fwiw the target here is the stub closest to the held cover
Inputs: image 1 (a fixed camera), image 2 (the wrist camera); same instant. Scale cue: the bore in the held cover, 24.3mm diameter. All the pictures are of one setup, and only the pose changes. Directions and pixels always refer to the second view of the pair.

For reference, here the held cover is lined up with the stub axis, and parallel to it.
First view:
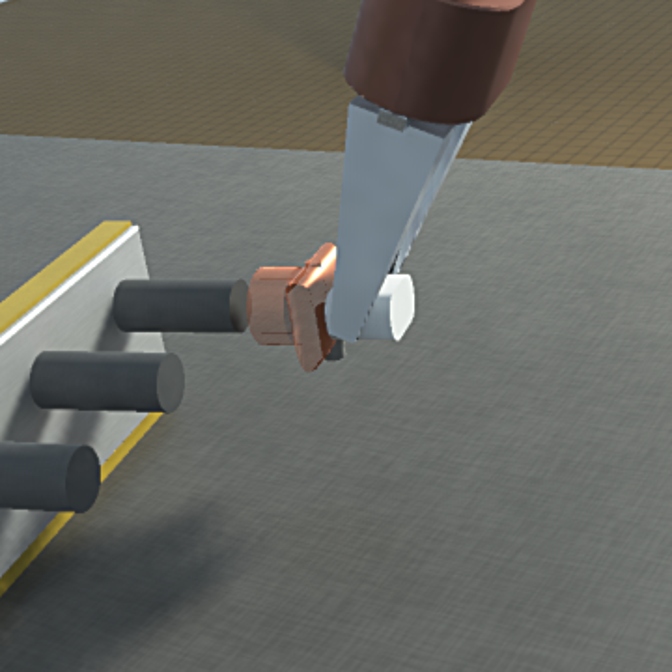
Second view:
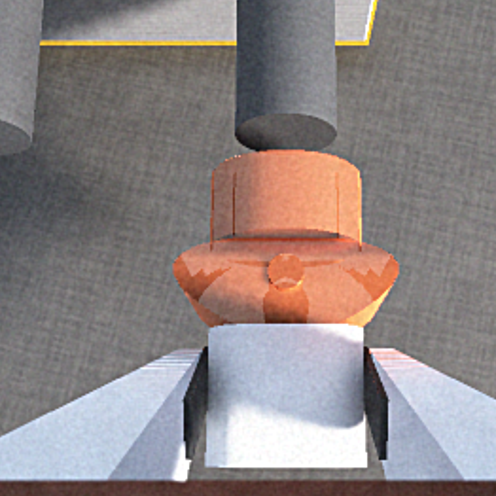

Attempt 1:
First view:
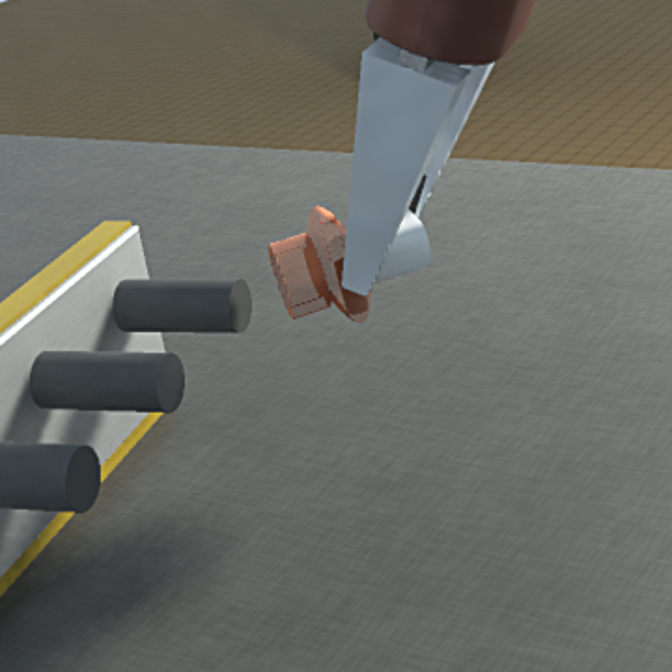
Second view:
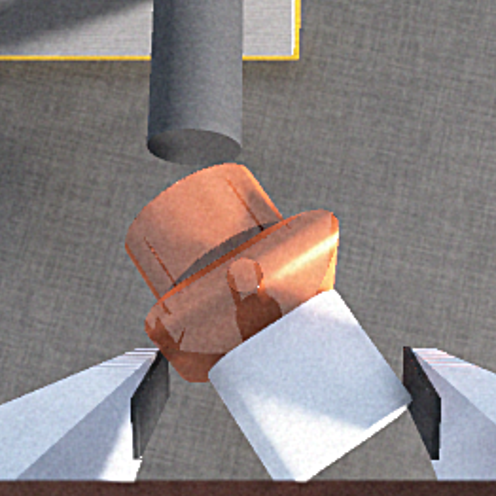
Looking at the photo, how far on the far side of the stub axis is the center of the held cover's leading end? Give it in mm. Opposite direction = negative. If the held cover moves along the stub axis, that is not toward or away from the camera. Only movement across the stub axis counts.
-11.2

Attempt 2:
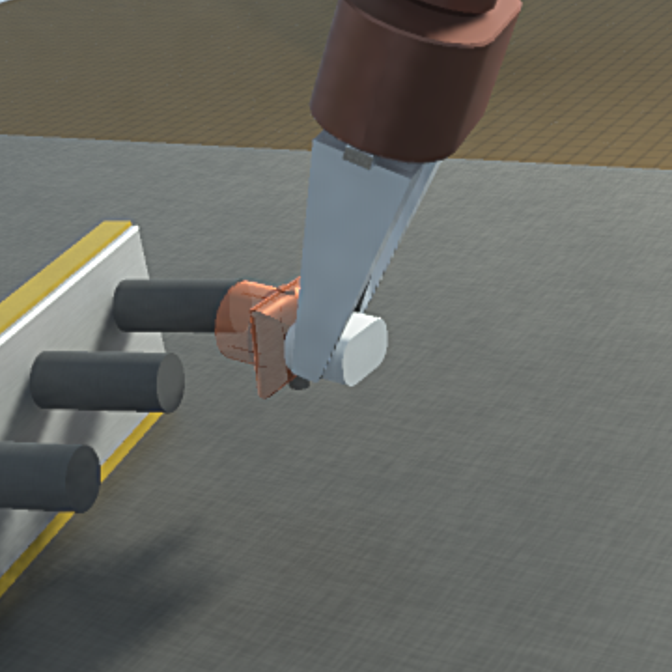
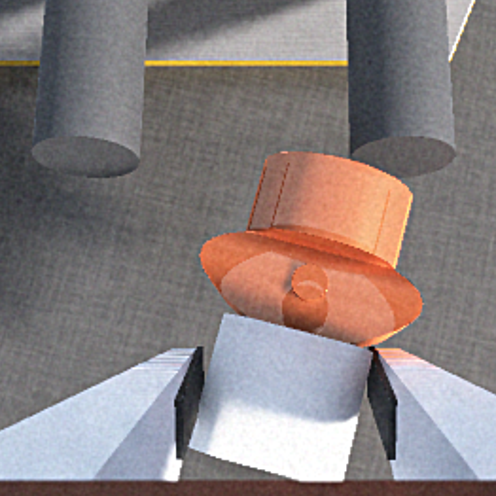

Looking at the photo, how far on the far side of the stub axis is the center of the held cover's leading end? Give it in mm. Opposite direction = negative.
-2.1

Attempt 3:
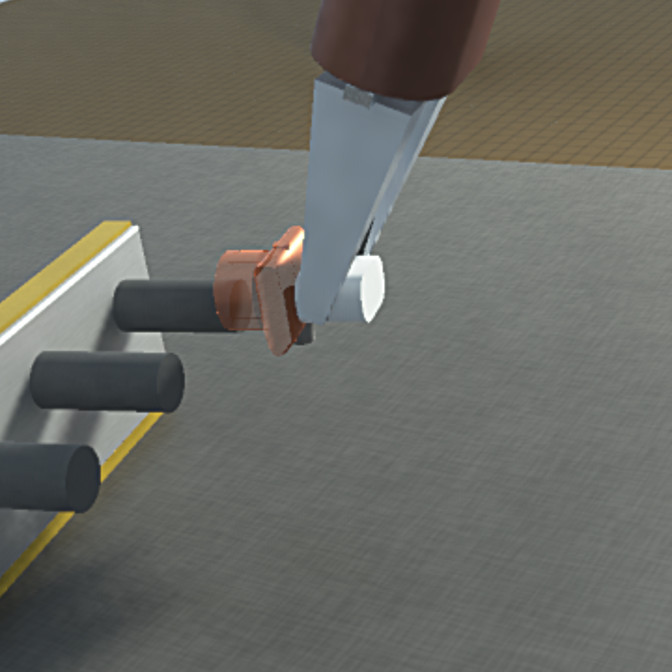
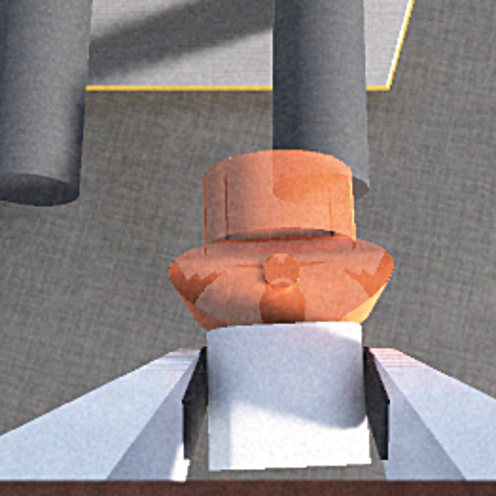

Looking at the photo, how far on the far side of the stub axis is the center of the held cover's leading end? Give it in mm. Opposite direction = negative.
-12.7

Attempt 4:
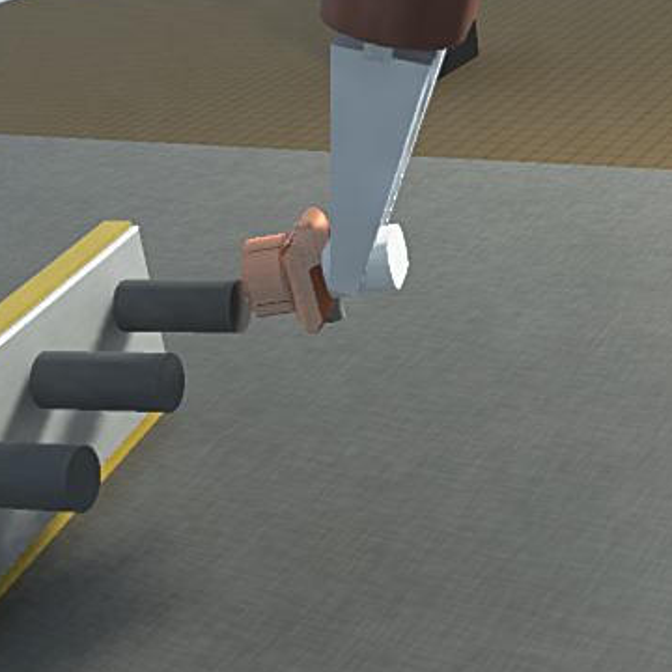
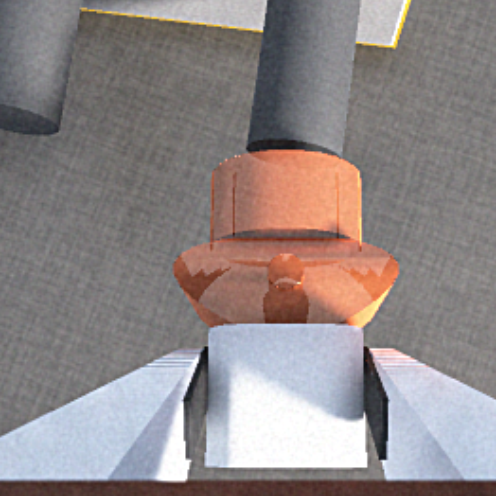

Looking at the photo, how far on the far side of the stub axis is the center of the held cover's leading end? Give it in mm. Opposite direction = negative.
-13.6

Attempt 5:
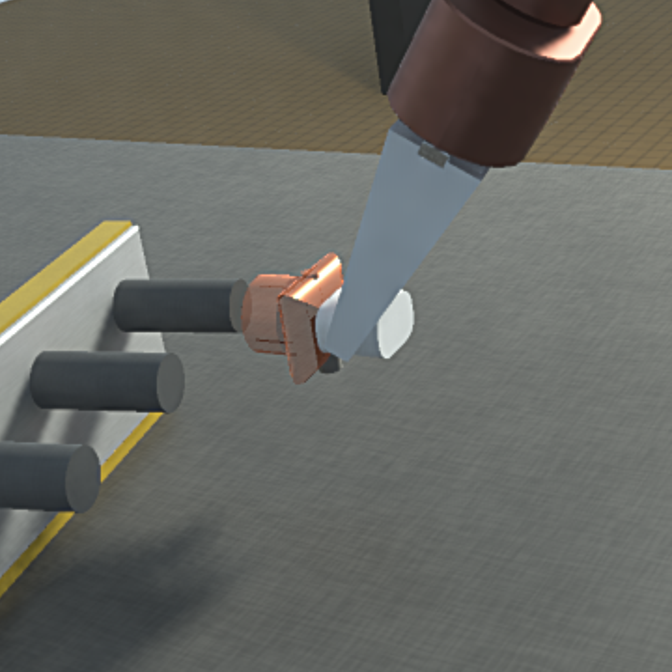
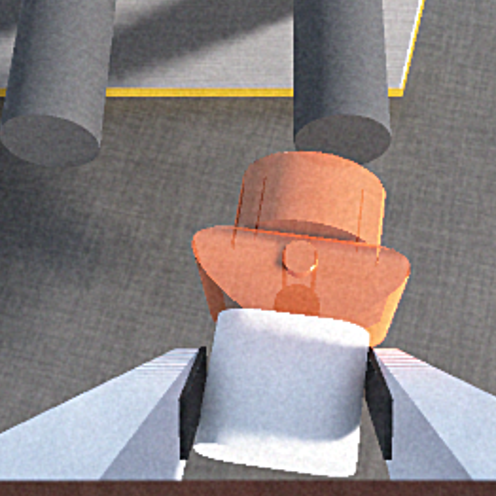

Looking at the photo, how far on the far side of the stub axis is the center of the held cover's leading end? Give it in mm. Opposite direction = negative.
-0.5
